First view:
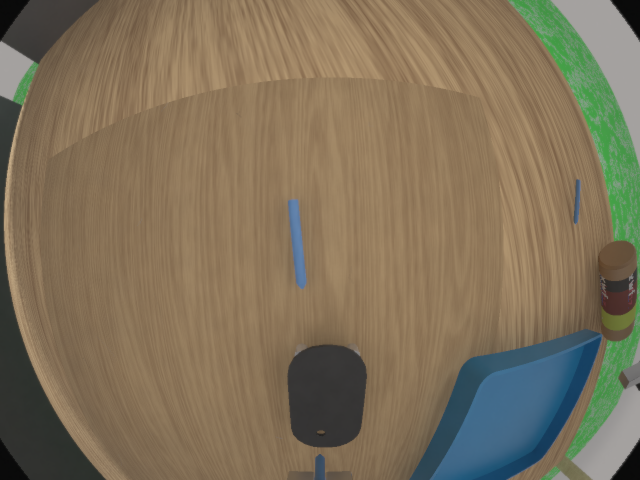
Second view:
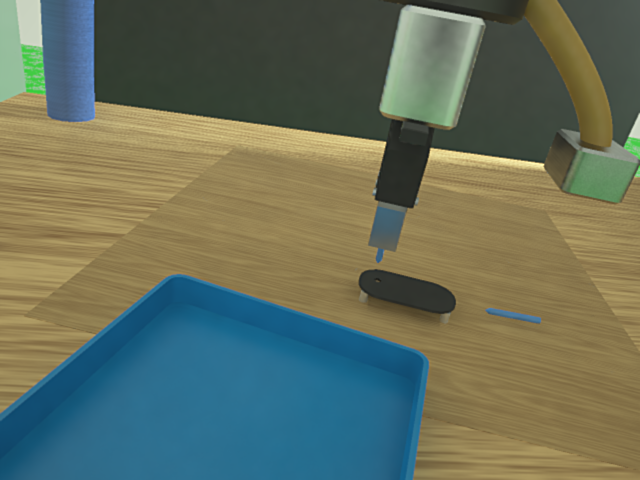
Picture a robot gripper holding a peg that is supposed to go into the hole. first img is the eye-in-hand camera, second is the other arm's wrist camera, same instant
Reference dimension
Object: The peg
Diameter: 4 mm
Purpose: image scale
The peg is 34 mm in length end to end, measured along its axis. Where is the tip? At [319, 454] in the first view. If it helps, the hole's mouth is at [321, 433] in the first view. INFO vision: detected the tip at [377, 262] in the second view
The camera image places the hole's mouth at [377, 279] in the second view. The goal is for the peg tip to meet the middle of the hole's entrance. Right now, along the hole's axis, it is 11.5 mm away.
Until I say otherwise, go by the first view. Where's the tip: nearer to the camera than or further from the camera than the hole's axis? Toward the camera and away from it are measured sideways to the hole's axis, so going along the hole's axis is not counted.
further
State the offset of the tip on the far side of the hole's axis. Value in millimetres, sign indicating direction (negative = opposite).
2.6
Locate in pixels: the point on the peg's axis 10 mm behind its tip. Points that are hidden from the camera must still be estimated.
[319, 471]
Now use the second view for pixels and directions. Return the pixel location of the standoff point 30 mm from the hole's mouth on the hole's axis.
[388, 237]
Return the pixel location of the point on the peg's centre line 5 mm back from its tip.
[379, 255]
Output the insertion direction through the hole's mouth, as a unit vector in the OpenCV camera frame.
[-0.16, 0.88, 0.44]
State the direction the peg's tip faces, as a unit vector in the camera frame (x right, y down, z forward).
[-0.16, 0.88, 0.44]
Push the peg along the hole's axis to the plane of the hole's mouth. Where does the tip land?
[373, 278]
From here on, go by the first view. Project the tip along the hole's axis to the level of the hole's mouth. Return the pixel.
[319, 436]
